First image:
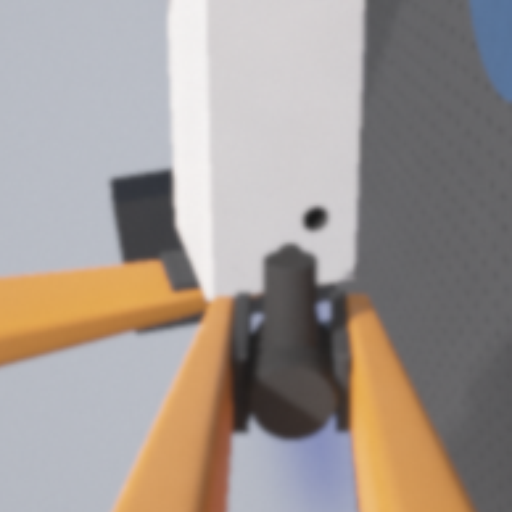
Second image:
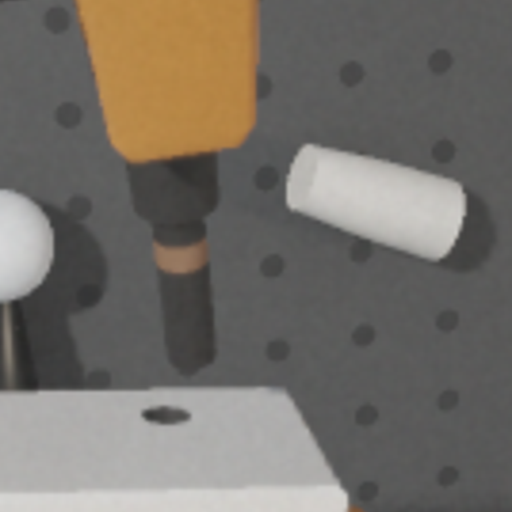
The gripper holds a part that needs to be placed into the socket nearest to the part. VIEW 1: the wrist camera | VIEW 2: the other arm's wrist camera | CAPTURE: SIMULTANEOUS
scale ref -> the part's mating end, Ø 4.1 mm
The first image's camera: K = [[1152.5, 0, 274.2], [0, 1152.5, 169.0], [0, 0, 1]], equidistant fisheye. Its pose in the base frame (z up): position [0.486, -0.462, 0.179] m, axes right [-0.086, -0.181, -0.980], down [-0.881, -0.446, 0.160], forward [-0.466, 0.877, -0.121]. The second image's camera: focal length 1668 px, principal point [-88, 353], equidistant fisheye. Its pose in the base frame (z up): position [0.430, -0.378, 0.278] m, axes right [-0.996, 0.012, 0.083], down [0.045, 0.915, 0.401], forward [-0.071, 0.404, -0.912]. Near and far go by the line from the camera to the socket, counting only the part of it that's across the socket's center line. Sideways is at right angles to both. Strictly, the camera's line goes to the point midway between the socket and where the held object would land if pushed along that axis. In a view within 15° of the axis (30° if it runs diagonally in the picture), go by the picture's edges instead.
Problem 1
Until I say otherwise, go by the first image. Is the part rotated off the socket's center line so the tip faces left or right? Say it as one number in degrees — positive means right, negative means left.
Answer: 10

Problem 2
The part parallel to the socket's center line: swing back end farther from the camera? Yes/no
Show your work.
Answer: Tip at [290, 255]
30 mm back along its center line: [291, 349]
If it were straight, that would be at [358, 376]
The difference has a component of 49.5 px closer to the camera
At about 6.38 px/mm, that's 49.5 / 6.38 = 7.8 mm
Its back end leans asin(7.8 / 30) = 15° that way, so its tip points farther from the camera
=> yes

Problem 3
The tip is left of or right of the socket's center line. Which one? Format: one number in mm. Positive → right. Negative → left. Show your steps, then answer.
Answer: Tip at [290, 255], socket at [315, 219]
Gap along the axis ≈ 7.5 mm
Pushed straight in, it lands at [276, 230]
Its miss has a component of 39.7 px left
Scale that way ≈ 6.74 px/mm
Offset = 39.7 / 6.74 = 5.9 mm
=> -5.9
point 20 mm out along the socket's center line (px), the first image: [359, 288]
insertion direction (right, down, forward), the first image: [-0.26, -0.43, 0.86]
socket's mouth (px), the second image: [165, 415]
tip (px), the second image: [191, 355]
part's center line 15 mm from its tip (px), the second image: [175, 195]
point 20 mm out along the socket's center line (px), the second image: [172, 187]
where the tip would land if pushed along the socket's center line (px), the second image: [188, 441]

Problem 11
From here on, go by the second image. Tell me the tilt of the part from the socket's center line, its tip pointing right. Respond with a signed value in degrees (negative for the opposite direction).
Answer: 6

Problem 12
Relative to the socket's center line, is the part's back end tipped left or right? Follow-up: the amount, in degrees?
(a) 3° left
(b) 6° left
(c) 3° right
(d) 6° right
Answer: b
